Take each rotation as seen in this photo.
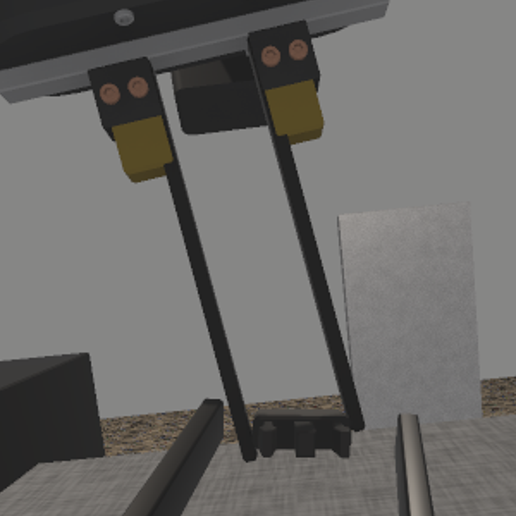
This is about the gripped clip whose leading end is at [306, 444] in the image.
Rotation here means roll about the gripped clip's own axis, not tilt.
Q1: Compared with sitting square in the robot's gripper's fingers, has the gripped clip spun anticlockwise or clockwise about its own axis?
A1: Clockwise
